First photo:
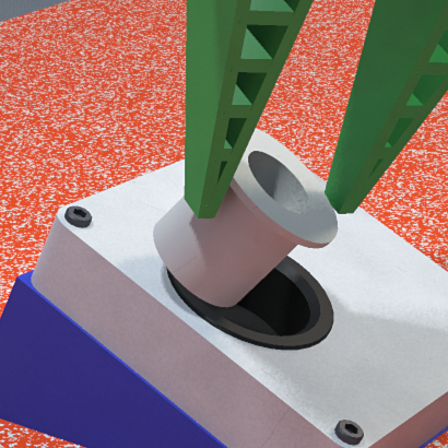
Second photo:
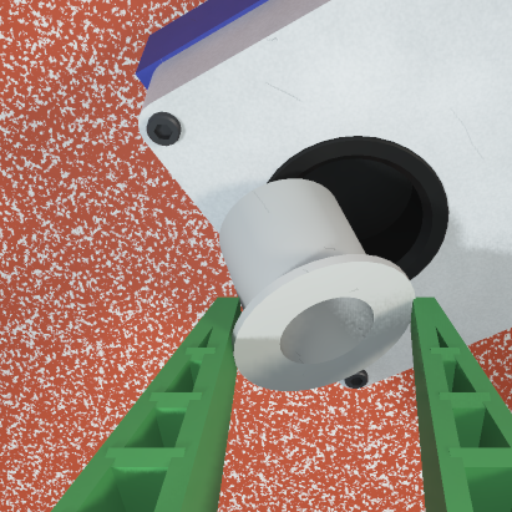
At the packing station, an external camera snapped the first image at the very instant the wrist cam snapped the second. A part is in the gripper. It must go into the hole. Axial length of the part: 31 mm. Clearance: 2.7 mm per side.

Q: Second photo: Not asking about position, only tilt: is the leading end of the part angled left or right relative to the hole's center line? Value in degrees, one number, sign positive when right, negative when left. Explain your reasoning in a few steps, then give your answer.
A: Leading end at [280, 229]
30 mm back along its center line: [325, 327]
If it were straight, that would be at [282, 318]
The difference has a component of 41.8 px right
At about 5.09 px/mm, that's 41.8 / 5.09 = 8.2 mm
Its rear end leans asin(8.2 / 30) = 16° that way, so its leading end points left
Answer: -16
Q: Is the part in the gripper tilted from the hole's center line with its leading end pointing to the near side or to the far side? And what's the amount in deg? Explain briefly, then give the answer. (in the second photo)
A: If it were straight, the part would be seen about 35° from end-on
It's seen about 45° from end-on
Its rear end leans 45 - 35 = 10° to the far side, so its leading end points to the near side
Answer: 10° to the near side
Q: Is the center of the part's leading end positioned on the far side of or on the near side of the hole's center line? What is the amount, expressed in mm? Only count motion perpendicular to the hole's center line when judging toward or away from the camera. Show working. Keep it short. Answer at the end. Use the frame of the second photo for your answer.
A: The second photo: leading end at [280, 229], hole at [353, 227]
The first photo: leading end at [197, 262], hole at [252, 286]
Let g be the gap along the axis, d the offset away from the second photo's camera, and s the offset to the right in the second photo
s ≈ -16.7 mm
In the second photo it looks -2.0 mm out along the axis: 0.57 g + 0.82 d + 0.07 s = -2.0
In the first photo it looks -0.5 mm out along the axis: 0.85 g - 0.38 d + 0.37 s = -0.5
Solving: g = 4.8 mm, d = -4.3 mm
Answer: 4.3 mm to the near side
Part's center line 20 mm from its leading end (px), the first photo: [249, 211]
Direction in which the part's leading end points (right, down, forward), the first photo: [-0.65, 0.64, 0.42]
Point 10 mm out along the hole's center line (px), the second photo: [357, 252]
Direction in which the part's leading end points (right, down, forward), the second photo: [-0.36, -0.73, 0.59]
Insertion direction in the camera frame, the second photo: [-0.08, -0.66, 0.74]
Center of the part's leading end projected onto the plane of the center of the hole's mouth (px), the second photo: [280, 218]
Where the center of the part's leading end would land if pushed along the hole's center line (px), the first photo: [190, 276]
